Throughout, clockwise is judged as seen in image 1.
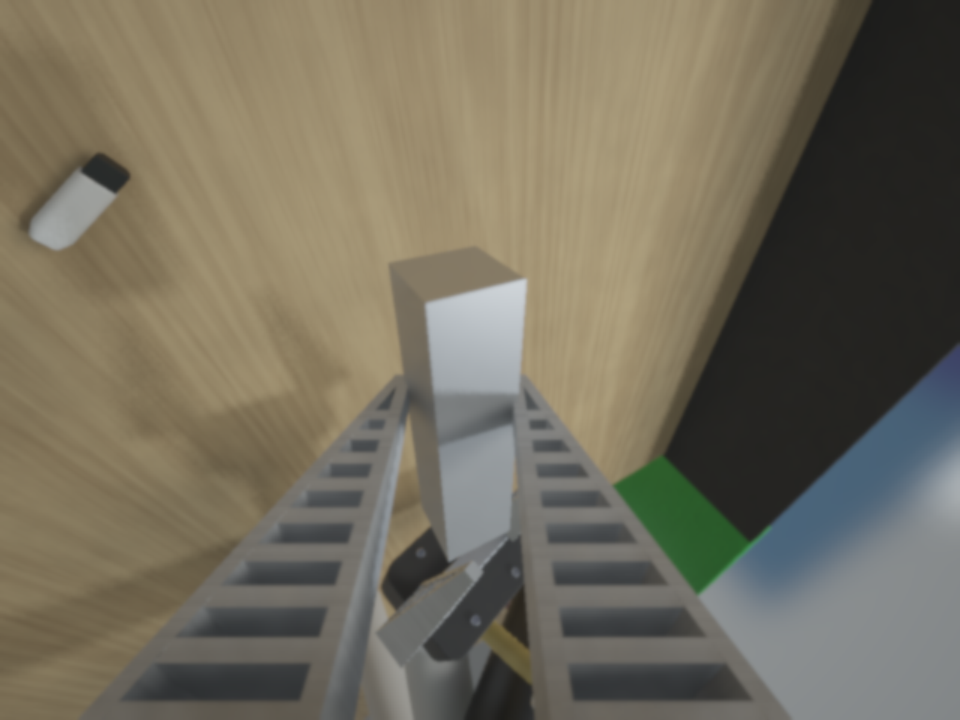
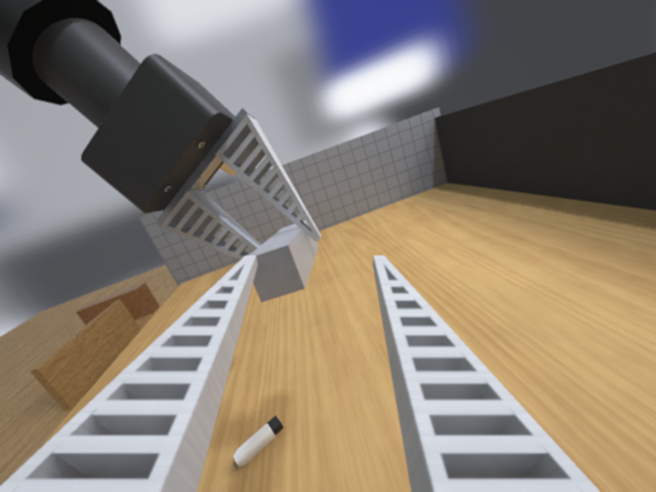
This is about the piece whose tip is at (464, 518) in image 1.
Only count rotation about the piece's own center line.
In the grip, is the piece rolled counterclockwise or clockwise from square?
counterclockwise
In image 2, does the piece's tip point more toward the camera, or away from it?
toward
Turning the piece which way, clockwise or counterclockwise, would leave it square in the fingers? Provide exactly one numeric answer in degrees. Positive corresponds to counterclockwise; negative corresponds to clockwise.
-28
